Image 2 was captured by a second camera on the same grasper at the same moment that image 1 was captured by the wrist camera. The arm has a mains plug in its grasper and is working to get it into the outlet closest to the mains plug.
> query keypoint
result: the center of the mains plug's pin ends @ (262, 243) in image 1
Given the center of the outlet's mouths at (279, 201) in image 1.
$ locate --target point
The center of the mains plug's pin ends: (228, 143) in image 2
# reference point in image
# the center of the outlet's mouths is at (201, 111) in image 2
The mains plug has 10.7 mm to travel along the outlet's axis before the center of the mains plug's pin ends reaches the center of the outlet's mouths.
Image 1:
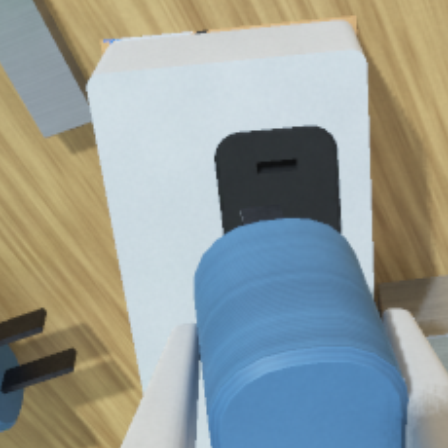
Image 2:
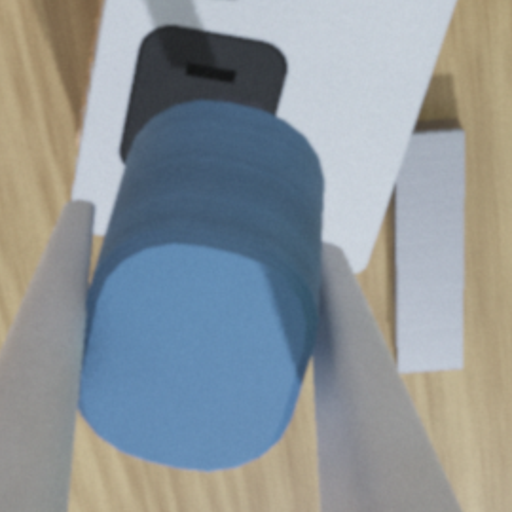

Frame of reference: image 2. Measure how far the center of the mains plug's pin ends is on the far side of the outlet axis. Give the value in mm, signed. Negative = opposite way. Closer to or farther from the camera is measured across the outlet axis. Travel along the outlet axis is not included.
-2

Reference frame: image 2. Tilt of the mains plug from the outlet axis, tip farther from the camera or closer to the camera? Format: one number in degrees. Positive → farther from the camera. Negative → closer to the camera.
8

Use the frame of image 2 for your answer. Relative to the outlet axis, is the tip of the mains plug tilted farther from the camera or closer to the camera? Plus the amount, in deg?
Farther, 8°

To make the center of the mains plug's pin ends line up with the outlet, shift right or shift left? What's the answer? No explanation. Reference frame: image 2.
Left

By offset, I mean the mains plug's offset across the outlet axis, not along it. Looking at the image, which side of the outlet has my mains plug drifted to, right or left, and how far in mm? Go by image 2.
Right, 4 mm

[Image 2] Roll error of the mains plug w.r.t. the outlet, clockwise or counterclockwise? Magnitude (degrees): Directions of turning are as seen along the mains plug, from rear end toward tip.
Clockwise, 1°

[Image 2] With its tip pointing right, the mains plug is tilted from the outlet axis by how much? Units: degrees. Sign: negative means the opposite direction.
5

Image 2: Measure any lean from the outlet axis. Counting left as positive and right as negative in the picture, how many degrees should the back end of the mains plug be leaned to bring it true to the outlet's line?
-5°

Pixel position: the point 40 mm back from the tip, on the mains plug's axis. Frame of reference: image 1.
(300, 401)

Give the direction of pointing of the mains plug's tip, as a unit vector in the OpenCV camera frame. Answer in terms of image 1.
[-0.11, -0.60, 0.79]

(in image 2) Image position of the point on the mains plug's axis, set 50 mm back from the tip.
(191, 361)

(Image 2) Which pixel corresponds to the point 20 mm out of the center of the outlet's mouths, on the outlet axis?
(199, 197)

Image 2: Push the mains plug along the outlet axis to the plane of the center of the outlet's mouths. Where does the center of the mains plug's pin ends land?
(228, 99)

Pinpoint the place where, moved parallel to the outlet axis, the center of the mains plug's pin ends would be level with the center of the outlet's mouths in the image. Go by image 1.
(262, 217)

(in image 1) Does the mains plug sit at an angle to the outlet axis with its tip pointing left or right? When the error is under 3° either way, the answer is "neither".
Left

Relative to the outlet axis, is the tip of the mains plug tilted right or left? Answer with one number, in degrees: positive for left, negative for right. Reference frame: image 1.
6

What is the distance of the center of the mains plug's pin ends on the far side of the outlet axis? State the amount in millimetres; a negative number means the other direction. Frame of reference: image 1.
3

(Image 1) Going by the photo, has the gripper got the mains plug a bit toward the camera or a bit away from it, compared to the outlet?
A bit away from the camera, 3 mm.
